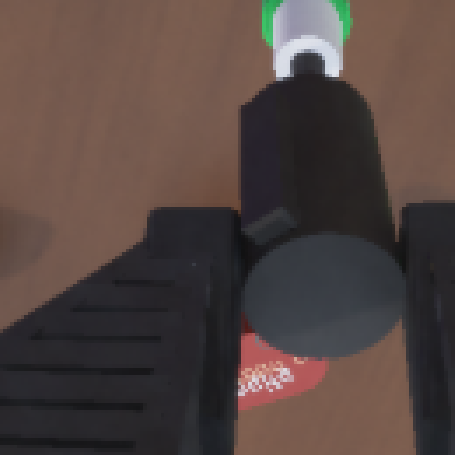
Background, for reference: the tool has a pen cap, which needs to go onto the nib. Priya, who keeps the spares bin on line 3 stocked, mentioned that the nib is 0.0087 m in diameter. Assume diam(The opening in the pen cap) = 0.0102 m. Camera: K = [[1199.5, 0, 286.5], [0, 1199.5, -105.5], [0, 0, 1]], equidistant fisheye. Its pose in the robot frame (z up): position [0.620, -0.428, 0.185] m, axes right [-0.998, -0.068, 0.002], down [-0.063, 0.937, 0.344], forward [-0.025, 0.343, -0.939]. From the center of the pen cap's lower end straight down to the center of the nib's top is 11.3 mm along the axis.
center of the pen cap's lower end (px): [307, 129]
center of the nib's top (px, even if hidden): [309, 96]
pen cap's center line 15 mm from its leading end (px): [316, 210]
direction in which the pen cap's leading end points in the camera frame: [-0.04, -0.33, 0.94]
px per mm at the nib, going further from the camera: 7.6
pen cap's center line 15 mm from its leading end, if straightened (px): [310, 212]
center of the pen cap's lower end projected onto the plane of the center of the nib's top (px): [306, 77]

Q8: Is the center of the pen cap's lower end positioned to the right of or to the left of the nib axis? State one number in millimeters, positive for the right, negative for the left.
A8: -0.3

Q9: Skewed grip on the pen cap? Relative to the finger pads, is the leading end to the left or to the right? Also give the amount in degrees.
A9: left, 3 degrees

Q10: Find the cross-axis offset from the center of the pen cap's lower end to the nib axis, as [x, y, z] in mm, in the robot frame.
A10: [-0.5, 2.5, 0.0]

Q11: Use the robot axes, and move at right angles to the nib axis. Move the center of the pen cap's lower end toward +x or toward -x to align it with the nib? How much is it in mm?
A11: -x, 0.5 mm

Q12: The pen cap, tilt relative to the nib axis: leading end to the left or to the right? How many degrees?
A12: left, 2 degrees

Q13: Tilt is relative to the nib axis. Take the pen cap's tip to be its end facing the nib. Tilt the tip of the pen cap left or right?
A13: Right

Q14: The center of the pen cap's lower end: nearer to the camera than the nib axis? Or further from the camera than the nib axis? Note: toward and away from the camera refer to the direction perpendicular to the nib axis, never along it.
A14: nearer

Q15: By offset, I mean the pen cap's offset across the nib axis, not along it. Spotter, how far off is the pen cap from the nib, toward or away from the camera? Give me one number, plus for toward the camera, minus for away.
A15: +2.5 mm

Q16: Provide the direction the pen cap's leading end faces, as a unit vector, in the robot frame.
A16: [0.03, 0.01, -1.00]
